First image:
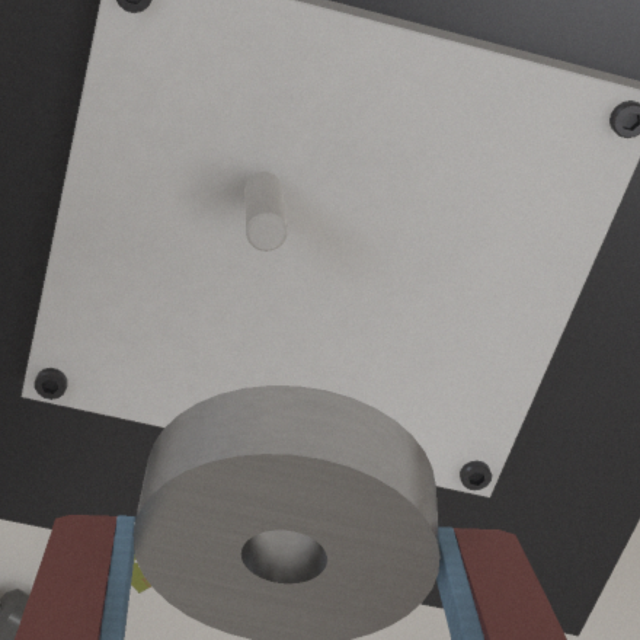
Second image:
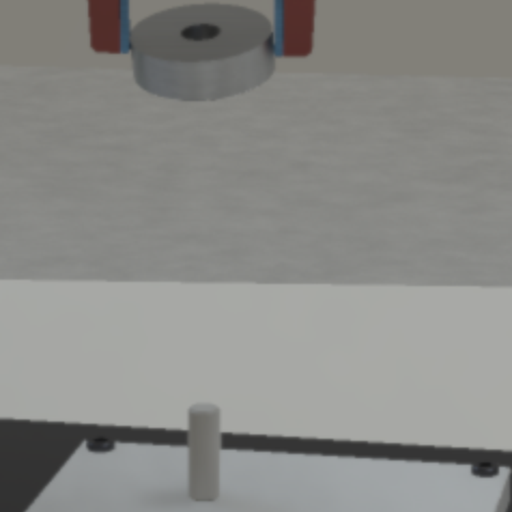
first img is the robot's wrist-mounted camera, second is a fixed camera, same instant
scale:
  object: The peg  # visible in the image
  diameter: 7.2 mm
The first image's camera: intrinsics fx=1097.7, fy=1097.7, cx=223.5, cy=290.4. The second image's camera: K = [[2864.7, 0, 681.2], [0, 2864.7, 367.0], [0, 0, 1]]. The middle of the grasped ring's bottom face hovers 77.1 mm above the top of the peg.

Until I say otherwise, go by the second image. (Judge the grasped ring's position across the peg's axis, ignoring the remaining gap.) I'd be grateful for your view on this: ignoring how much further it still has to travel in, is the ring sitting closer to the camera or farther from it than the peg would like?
farther

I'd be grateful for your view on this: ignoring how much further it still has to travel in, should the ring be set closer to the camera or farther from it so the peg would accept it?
closer

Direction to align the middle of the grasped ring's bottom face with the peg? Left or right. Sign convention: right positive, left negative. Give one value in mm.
0

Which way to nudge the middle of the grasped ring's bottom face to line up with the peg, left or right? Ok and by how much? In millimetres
0 mm

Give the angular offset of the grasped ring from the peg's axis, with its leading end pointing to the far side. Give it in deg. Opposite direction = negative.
14

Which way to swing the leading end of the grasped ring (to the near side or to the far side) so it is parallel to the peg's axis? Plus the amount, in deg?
14° to the near side

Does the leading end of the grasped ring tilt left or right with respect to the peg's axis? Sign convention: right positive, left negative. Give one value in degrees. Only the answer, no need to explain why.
5
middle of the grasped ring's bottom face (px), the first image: (289, 486)
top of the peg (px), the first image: (266, 233)
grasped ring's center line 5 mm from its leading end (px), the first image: (286, 523)
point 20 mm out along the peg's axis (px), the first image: (270, 284)
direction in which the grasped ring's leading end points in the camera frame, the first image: [0.11, -0.64, 0.76]
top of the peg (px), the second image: (204, 407)
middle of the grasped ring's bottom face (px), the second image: (204, 71)
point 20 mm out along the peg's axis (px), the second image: (204, 322)
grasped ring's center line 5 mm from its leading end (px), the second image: (202, 50)
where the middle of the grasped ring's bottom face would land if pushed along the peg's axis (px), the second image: (204, 402)
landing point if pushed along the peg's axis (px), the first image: (267, 215)
